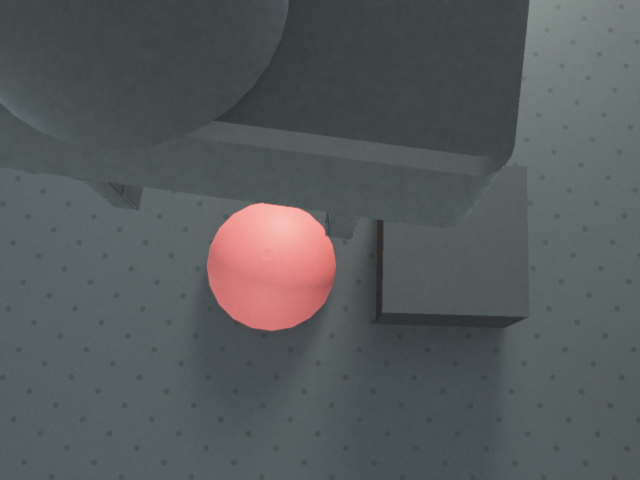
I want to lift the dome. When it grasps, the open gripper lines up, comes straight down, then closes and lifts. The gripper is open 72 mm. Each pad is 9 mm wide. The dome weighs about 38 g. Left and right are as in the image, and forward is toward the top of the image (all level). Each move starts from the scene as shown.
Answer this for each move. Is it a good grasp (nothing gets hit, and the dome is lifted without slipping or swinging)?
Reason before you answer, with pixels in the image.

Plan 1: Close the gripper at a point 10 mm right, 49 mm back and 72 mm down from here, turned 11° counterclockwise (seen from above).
Open fingertips: (191, 356) and (349, 348)
Their height above the table: 19 mm
Way in: clear.
Between the pads: nothing. They close 14 mm to the side of it.
Answer: No.

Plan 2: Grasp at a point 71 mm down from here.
Open fingertips: (174, 236) and (327, 257)
Their height above the table: 21 mm
Way in: clear.
The fingers overlap it by 11 mm from their tips.
They meet a corner or a slope.
That's too steep for friction to hold.
Answer: No.
